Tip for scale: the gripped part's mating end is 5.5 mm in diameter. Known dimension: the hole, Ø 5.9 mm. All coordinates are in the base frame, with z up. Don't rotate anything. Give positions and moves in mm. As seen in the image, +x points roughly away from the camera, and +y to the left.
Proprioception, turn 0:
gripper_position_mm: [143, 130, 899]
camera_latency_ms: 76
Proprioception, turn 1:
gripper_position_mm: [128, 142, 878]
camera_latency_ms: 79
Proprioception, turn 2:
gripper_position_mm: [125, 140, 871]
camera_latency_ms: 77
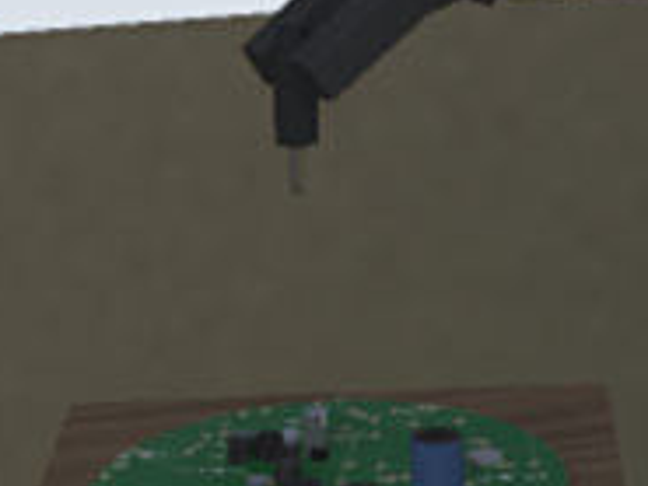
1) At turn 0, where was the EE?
[143, 130, 899]
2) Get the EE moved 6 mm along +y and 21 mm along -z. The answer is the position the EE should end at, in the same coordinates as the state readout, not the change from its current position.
[125, 146, 850]
